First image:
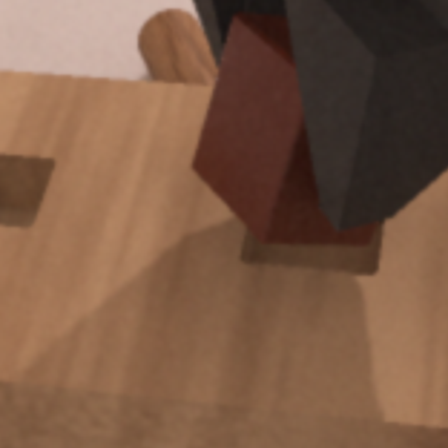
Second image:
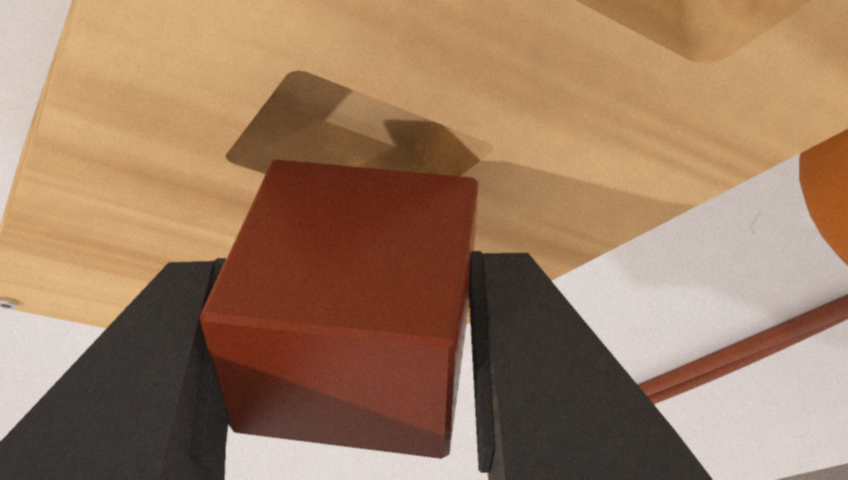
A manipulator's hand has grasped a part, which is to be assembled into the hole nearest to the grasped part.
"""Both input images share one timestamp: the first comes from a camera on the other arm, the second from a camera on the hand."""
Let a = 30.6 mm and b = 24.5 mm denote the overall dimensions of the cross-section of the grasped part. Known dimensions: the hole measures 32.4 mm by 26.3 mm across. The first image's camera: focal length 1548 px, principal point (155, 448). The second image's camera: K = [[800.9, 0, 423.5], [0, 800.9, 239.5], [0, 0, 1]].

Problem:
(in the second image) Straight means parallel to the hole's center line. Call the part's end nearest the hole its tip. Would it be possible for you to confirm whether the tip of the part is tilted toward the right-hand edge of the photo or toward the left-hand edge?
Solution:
It is tilted toward the right-hand edge.
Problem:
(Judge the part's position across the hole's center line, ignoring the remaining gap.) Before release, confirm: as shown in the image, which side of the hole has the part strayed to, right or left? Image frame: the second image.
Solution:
Right
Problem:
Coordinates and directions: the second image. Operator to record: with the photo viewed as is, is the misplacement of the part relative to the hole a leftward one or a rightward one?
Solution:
Rightward
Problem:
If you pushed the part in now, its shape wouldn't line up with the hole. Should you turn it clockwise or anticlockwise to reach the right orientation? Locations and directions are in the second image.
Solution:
Turn it clockwise.
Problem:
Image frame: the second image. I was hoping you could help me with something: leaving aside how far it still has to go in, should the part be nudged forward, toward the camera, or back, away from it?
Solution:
forward
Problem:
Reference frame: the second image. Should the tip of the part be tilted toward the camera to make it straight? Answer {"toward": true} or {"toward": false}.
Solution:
{"toward": true}
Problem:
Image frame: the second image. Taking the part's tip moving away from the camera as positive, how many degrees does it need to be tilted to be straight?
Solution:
-20°
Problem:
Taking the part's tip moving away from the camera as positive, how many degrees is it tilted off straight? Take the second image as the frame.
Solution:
20°
